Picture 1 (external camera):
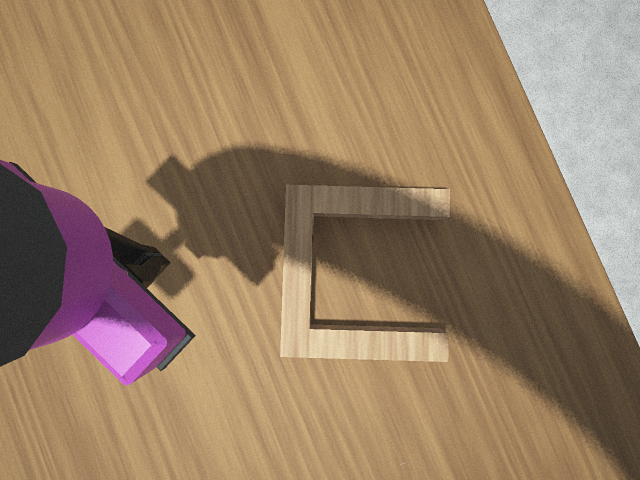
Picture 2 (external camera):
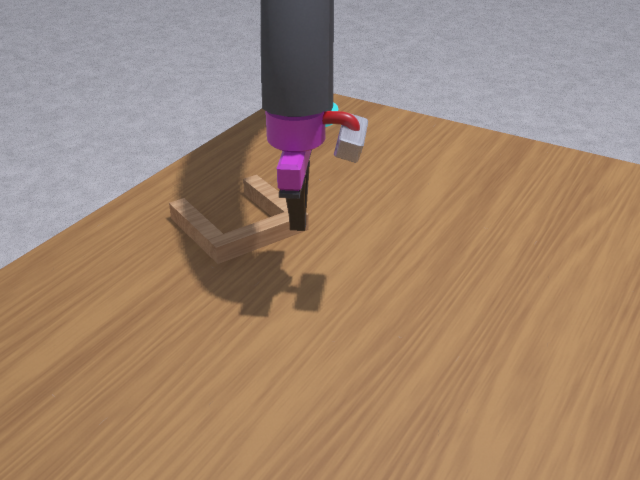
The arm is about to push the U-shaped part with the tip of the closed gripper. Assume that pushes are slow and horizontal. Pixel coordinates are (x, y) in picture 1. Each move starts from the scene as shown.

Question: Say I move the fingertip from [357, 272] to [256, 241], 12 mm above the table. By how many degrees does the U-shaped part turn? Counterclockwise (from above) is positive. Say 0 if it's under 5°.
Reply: 0

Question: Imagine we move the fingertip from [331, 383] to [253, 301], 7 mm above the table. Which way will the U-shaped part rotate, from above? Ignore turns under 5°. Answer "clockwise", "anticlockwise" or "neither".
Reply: clockwise

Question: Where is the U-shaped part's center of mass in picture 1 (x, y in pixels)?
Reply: [347, 271]
